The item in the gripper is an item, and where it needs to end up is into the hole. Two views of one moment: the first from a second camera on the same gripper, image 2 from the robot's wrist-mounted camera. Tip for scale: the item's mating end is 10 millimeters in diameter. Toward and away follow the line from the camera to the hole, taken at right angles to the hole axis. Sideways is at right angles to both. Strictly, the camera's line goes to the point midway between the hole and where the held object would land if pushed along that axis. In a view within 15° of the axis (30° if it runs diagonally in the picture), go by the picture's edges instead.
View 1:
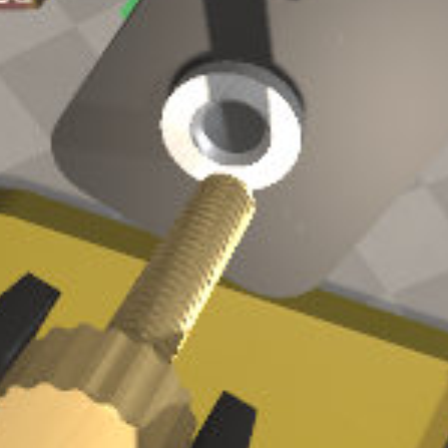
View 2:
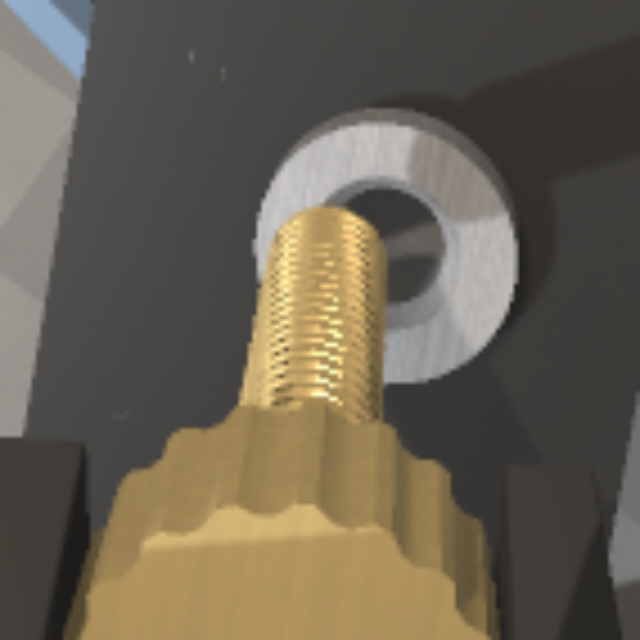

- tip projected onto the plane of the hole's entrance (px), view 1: (241, 158)
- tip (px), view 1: (226, 198)
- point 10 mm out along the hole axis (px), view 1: (213, 173)
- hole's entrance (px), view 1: (230, 133)
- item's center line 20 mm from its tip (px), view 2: (312, 399)
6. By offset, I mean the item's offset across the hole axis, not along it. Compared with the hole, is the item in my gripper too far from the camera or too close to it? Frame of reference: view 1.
It's too far from the camera.
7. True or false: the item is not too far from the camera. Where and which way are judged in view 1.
False
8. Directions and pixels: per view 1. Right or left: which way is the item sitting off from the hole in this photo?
right
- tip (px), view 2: (326, 261)
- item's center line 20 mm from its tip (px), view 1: (174, 285)
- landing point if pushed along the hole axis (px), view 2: (345, 209)
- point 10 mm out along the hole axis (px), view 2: (368, 310)
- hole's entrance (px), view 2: (384, 254)
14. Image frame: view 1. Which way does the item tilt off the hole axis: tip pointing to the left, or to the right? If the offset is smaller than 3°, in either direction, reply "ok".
right
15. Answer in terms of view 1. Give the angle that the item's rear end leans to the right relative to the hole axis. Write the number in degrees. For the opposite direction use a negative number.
-7
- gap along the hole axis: 9.8 mm
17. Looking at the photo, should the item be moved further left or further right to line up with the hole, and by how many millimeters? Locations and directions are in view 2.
Further right, 4.5 mm
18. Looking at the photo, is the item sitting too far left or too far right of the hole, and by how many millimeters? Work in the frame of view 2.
Too far left, 4.5 mm
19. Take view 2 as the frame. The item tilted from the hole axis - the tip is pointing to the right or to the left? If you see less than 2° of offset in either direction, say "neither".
left
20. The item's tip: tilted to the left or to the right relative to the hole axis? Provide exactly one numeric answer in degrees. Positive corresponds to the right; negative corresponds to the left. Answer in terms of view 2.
-7
